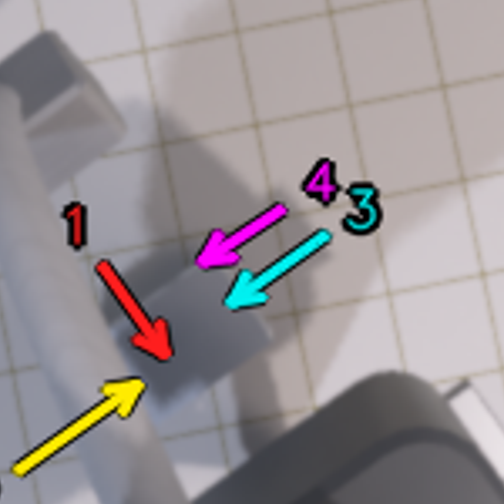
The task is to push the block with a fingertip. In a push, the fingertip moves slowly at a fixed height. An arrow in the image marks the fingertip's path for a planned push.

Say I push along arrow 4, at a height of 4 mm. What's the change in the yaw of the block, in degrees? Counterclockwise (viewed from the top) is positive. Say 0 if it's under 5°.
21

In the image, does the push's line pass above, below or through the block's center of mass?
Above it

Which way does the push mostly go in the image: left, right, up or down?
left
